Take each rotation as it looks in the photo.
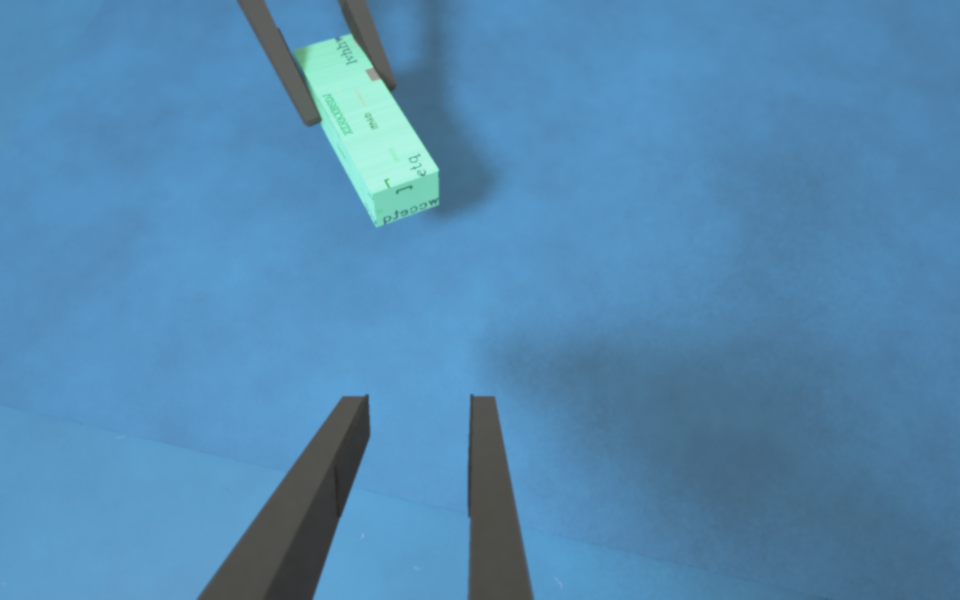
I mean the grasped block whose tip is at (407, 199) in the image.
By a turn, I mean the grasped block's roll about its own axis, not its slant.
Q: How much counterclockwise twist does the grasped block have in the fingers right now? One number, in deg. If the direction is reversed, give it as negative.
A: -5

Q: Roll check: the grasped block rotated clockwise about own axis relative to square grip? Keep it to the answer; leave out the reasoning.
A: Yes
